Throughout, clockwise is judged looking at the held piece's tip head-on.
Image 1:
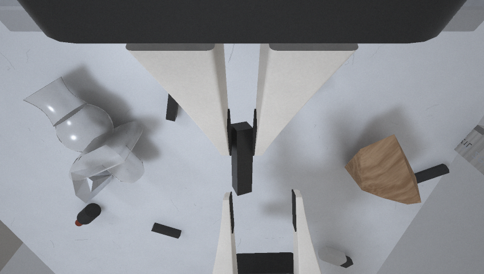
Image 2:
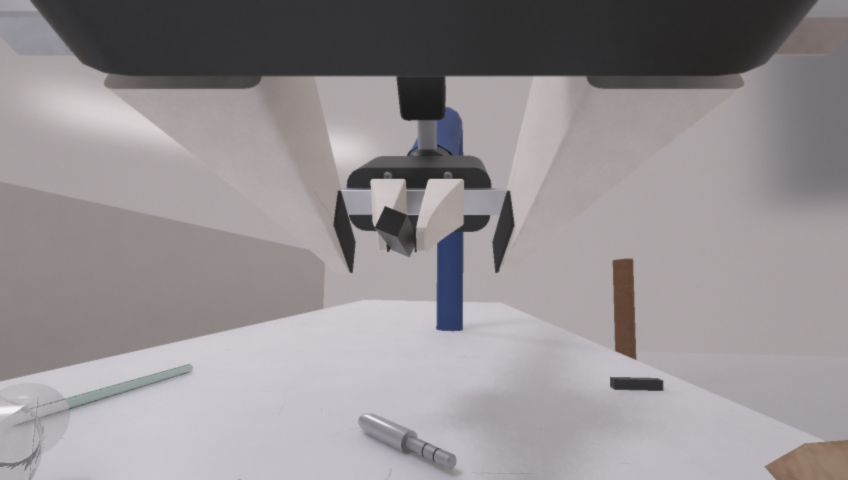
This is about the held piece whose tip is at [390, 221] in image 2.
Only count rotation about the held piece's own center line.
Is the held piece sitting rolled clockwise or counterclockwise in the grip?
clockwise
